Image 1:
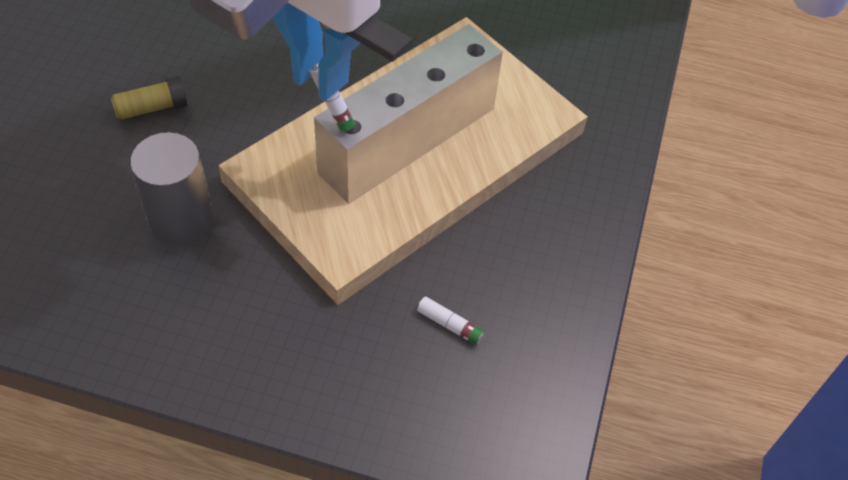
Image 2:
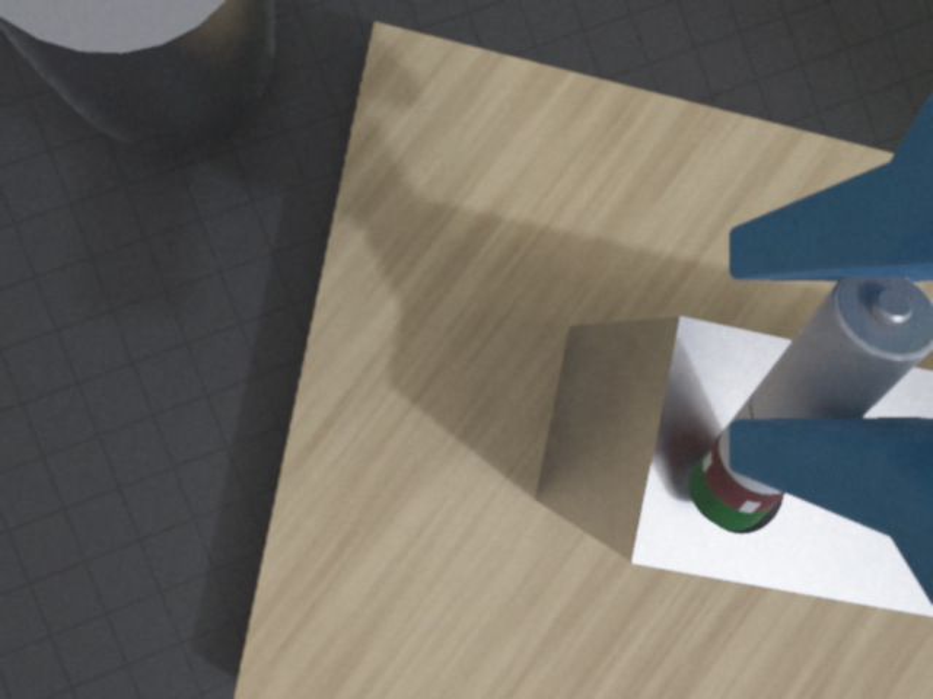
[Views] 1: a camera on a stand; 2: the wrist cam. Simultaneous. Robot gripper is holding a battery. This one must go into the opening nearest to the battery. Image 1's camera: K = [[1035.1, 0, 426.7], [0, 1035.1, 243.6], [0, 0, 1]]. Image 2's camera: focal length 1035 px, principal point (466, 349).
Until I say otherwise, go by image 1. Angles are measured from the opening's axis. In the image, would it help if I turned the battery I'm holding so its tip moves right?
No

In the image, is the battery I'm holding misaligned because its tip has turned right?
Yes

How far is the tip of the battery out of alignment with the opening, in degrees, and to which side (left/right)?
23 degrees, right

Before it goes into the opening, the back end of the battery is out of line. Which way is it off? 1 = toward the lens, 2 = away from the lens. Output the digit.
2

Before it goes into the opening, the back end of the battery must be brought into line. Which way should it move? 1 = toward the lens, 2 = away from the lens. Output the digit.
1

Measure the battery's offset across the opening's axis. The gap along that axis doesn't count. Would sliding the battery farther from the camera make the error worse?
No

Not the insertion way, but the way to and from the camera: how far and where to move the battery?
3 mm farther from the camera

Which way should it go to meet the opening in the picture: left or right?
Right
